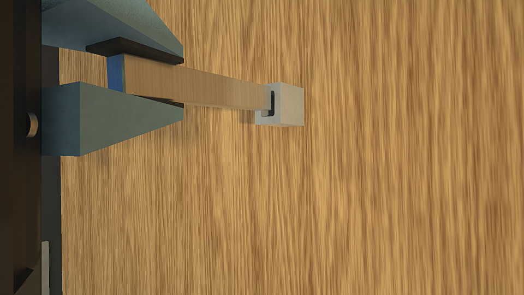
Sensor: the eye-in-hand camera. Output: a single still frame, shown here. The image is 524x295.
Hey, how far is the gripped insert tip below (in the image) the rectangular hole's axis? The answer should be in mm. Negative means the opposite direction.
-2.4
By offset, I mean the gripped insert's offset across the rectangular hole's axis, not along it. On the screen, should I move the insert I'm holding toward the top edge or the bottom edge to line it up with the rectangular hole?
bottom
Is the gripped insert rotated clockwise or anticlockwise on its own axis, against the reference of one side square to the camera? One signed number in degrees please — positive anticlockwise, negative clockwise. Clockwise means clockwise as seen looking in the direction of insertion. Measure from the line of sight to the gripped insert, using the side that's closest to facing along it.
12
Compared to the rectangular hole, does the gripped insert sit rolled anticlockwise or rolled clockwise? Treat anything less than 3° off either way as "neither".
neither
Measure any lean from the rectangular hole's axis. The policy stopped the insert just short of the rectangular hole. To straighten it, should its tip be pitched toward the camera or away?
Its tip should be pitched toward the camera.
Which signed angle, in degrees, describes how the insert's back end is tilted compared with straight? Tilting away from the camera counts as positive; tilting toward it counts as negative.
-8°
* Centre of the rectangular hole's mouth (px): (267, 103)
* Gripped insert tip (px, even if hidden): (264, 98)
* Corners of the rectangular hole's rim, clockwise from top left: (260, 92), (274, 90), (274, 115), (260, 116)
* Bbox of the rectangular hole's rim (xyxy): [260, 90, 274, 116]
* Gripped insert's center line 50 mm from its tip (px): (200, 88)
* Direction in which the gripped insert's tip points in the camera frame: [0.51, -0.05, 0.86]
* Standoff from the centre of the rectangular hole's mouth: 2.1 mm
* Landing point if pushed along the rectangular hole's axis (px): (267, 99)
